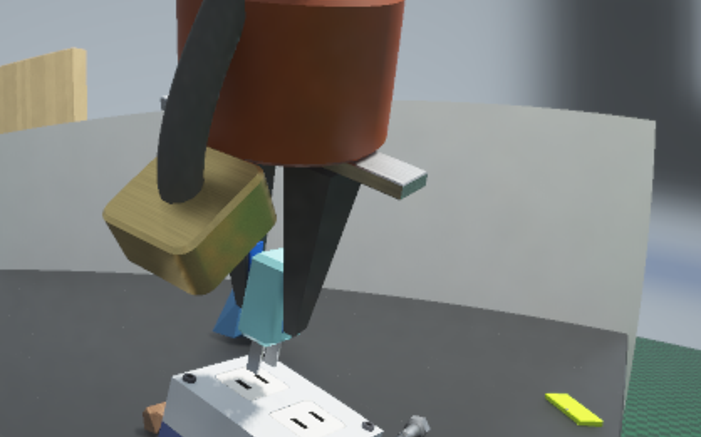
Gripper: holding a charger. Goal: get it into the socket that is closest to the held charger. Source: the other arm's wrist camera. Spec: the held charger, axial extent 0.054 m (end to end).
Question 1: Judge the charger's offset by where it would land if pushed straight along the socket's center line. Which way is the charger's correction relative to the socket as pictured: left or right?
Left

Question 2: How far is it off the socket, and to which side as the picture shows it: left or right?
1.9 mm to the right

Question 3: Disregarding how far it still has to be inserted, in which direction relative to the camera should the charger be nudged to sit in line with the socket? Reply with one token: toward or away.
away

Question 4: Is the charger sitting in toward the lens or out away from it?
in

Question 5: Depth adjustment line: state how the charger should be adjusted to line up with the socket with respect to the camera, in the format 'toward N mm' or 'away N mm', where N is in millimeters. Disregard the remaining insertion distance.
away 3.7 mm

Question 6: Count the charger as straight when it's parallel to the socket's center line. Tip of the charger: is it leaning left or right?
Right.

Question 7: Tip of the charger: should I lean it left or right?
Left.
